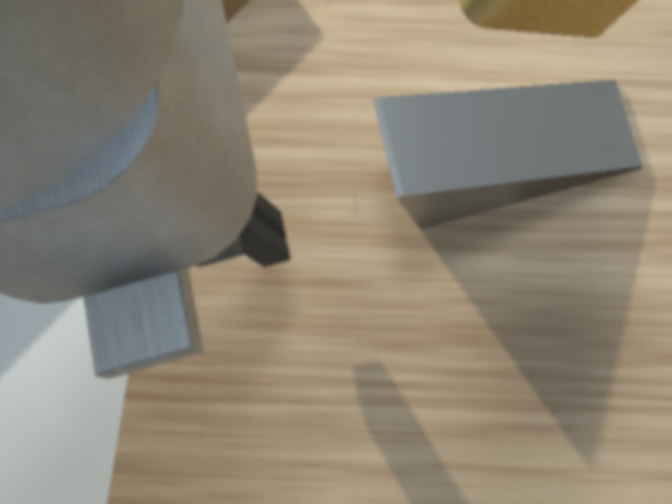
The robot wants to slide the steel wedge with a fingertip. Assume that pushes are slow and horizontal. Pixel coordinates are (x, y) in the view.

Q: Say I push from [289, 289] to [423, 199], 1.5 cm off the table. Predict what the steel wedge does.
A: It slides along with almost no turn.
